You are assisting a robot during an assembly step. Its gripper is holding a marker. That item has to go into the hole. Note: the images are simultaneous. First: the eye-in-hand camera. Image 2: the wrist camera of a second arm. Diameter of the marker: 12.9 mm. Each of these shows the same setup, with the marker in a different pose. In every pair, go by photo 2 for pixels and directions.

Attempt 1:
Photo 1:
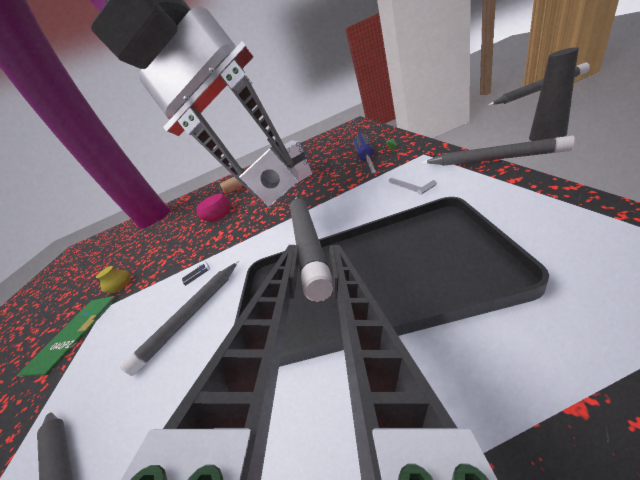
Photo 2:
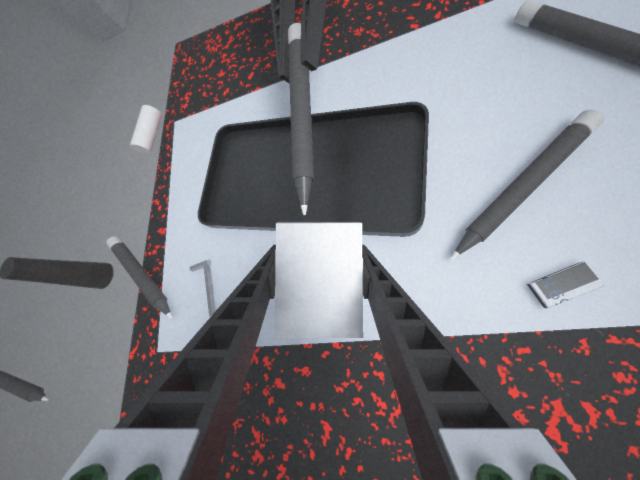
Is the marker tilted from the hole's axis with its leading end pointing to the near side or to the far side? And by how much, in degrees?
3 degrees to the near side
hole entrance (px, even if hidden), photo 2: [317, 227]
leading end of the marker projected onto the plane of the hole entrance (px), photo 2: [304, 233]

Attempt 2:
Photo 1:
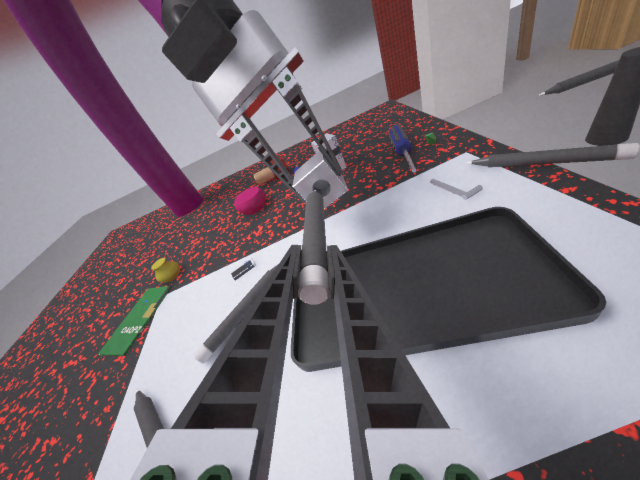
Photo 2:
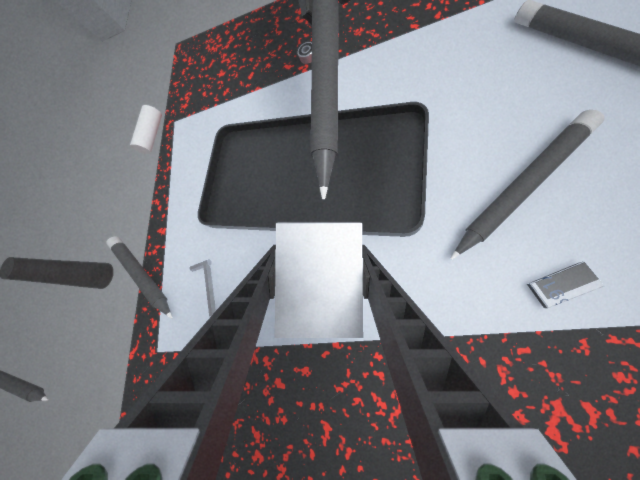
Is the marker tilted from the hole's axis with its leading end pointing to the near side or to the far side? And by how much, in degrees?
1 degree to the far side
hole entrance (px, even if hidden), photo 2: [317, 227]
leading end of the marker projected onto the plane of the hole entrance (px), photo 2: [323, 226]

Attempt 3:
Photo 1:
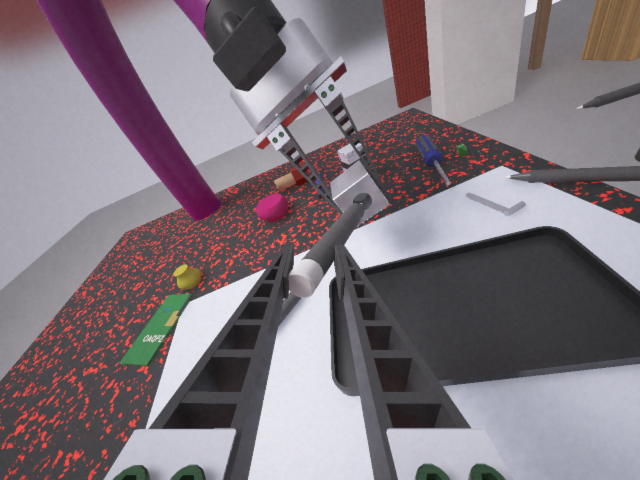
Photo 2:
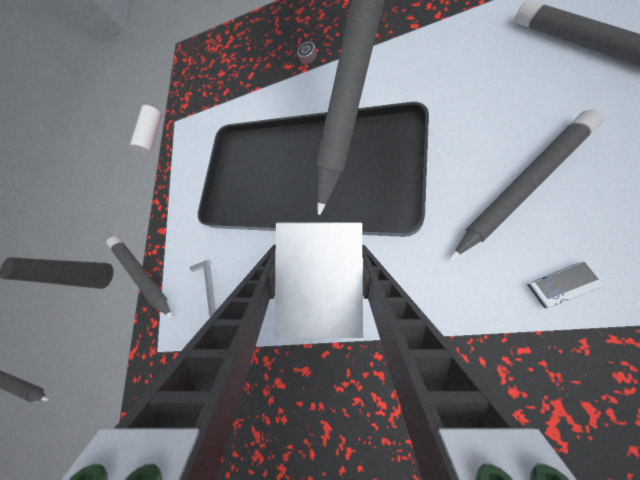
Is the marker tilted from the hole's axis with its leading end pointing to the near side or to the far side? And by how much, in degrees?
18 degrees to the far side
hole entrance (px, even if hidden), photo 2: [317, 227]
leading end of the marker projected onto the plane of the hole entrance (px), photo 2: [319, 227]

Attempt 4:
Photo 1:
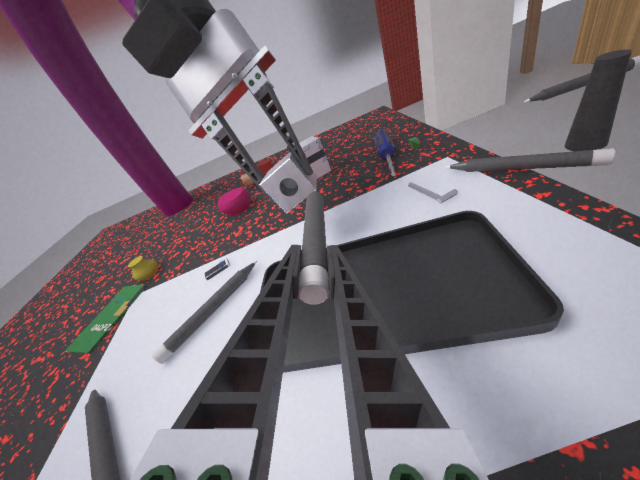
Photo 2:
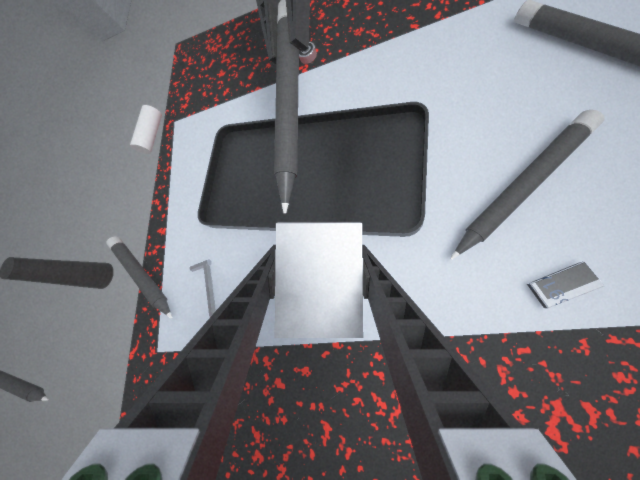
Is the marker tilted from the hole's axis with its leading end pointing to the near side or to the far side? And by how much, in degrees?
1 degree to the near side
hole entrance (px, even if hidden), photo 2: [317, 227]
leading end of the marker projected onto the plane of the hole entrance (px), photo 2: [284, 231]
